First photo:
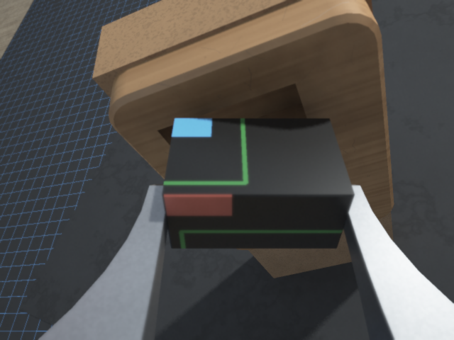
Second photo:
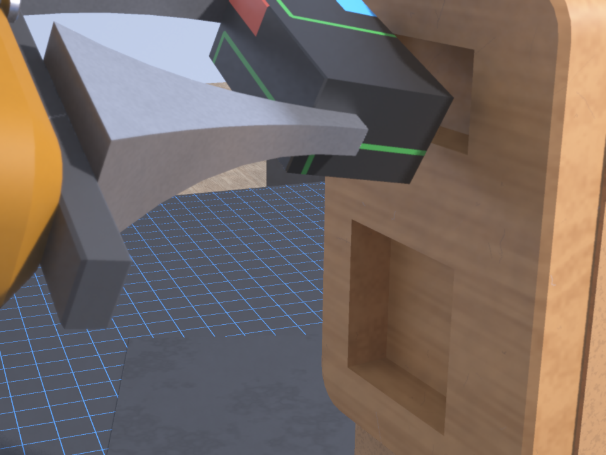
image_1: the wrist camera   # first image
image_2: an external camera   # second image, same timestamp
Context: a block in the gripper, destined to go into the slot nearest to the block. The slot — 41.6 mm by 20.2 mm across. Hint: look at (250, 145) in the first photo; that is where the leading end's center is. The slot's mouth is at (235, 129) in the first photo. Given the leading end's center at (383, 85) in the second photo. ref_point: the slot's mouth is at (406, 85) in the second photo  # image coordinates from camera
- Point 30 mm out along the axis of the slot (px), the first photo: (246, 218)
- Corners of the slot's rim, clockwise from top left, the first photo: (157, 130), (295, 83), (310, 129), (188, 166)
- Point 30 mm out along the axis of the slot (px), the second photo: (279, 98)
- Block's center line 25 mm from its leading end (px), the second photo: (275, 68)
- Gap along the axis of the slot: 9 mm
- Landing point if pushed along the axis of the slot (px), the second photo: (418, 81)
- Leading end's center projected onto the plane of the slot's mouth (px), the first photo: (247, 122)
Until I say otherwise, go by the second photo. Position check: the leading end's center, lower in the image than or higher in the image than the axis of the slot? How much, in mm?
Higher, 1 mm
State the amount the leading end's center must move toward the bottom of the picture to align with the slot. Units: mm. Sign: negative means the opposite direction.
1
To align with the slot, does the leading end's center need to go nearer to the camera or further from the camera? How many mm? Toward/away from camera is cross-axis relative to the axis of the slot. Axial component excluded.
Further, 4 mm
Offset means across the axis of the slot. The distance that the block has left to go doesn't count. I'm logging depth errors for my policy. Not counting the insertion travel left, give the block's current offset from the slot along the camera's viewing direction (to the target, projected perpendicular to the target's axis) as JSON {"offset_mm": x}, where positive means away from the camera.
{"offset_mm": -4}
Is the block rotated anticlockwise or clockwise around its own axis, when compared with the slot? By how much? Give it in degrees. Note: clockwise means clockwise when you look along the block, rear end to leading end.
Clockwise, 22°
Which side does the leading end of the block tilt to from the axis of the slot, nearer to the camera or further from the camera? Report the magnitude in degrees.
Further, 2°
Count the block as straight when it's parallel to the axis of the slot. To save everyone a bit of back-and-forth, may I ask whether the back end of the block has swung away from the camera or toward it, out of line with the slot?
Toward
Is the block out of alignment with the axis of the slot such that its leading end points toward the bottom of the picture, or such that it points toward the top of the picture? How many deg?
Down, 11°
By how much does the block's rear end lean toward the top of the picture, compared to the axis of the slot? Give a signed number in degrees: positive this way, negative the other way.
11
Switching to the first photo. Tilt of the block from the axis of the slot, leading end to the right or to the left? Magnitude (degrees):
Right, 3°
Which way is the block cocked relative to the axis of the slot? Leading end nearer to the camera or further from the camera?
Further
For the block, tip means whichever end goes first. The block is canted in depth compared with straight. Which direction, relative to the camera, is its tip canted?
Away from the camera
